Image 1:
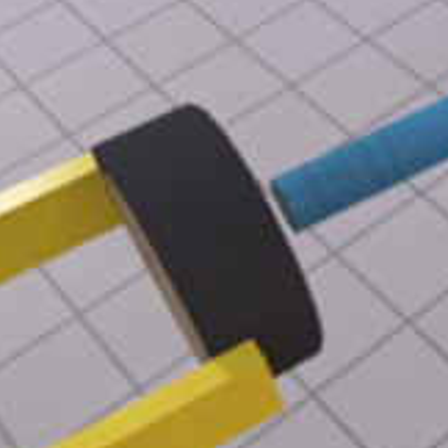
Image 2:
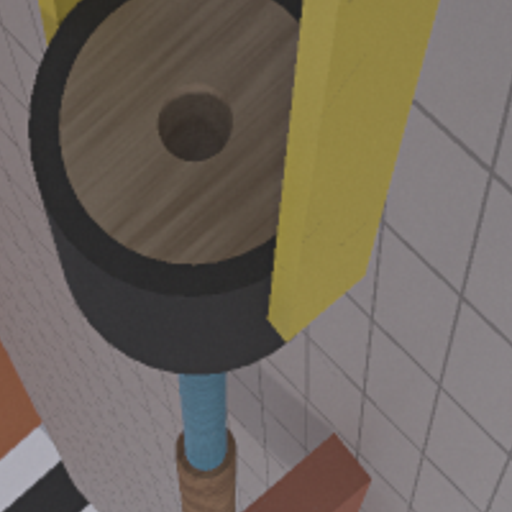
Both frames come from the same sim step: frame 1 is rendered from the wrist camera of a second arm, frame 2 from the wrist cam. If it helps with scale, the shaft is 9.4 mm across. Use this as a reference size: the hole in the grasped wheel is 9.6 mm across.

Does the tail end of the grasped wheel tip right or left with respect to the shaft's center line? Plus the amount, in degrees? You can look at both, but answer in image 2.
1 degree left

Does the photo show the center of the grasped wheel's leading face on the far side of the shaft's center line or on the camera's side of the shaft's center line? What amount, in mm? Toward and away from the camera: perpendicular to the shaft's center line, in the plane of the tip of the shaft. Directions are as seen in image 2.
1 mm to the far side

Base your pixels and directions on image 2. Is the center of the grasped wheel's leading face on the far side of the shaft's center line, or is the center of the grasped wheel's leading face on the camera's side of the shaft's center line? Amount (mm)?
1 mm to the far side

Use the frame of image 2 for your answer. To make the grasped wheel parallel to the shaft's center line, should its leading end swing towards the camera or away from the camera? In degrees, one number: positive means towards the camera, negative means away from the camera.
-1
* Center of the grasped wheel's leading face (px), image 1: [256, 229]
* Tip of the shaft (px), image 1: [283, 206]
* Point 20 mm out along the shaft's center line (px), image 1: [164, 264]
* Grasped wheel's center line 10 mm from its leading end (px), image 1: [197, 259]
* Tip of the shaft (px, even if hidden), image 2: [197, 268]
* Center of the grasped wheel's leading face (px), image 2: [201, 231]
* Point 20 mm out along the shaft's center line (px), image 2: [191, 146]
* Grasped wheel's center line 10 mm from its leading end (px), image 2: [197, 168]
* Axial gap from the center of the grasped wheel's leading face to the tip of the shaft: 5 mm
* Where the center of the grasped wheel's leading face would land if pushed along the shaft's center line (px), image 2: [202, 259]
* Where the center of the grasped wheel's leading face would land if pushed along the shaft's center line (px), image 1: [286, 214]

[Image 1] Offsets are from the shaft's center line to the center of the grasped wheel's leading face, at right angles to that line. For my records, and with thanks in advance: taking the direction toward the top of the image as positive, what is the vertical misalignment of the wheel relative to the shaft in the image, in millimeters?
-1 mm
